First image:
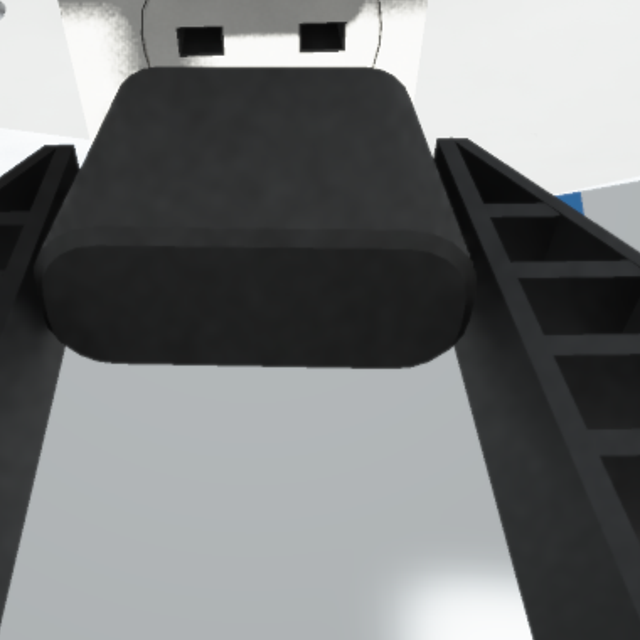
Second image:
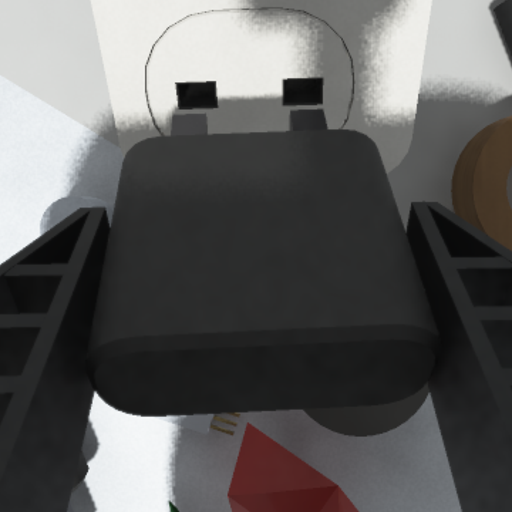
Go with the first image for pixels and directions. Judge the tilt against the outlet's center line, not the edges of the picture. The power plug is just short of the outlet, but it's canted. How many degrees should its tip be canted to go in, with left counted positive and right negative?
+2.1°
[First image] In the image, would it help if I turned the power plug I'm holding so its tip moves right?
No
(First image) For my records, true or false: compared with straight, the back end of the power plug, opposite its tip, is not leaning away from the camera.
True
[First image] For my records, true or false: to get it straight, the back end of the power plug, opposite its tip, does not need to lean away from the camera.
False
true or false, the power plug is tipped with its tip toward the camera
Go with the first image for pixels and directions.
false
